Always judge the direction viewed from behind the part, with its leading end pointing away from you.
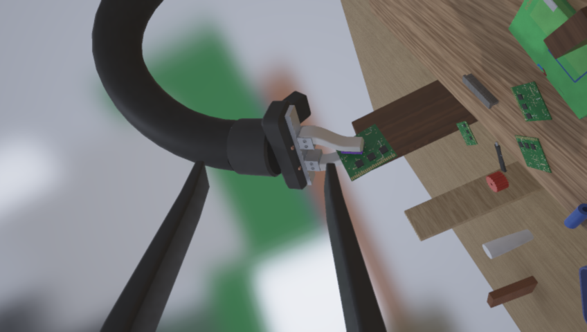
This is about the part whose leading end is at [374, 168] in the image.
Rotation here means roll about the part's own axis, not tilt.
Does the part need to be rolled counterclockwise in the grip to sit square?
Yes
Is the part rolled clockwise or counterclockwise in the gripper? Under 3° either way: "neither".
Clockwise
